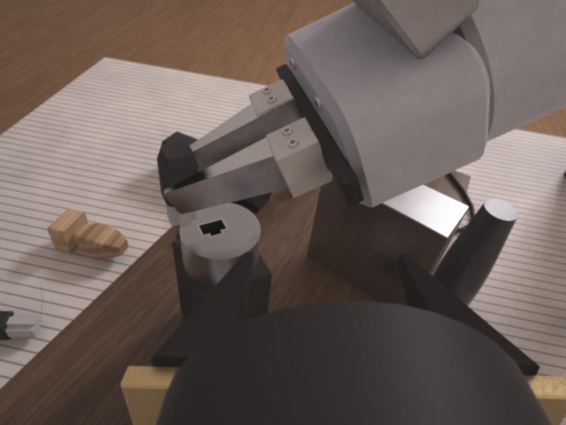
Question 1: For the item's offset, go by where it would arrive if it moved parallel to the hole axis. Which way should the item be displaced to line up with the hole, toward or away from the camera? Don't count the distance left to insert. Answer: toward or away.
away
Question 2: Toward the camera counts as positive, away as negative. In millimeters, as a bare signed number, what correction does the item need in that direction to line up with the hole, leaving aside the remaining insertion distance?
-5
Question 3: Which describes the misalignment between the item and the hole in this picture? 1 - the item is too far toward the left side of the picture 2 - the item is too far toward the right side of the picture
1
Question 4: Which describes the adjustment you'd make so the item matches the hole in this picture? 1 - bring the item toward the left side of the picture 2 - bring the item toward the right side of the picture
2
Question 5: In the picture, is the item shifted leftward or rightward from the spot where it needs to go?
It's shifted leftward.
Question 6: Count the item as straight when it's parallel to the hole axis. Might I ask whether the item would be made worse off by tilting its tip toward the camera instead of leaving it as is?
No
